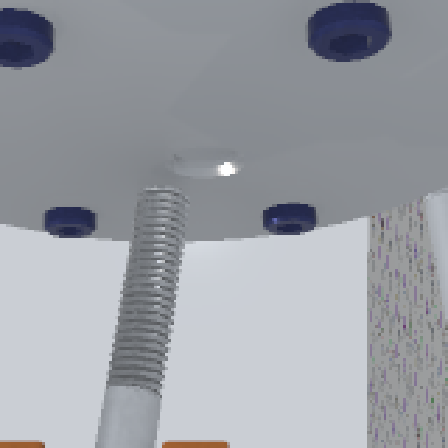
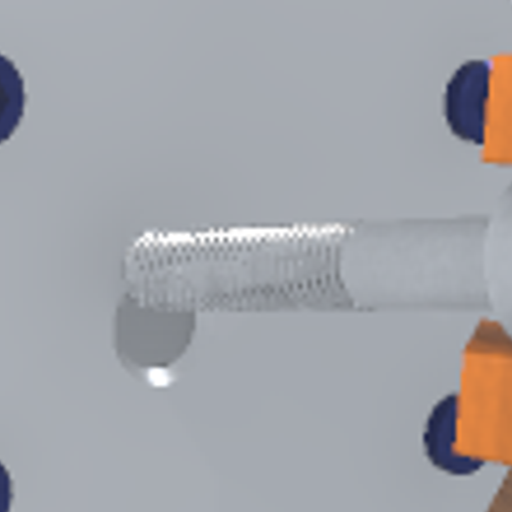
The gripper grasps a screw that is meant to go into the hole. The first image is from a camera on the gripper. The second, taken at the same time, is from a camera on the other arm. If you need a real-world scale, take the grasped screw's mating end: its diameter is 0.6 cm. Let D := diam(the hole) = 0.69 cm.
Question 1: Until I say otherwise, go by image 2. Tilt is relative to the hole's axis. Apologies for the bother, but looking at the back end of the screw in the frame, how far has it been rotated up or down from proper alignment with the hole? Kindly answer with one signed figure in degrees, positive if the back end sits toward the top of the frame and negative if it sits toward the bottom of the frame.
+9°
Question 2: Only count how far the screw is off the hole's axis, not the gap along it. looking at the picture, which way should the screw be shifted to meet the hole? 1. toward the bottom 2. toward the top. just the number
1
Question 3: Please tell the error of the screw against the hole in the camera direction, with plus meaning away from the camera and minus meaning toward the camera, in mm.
-4 mm
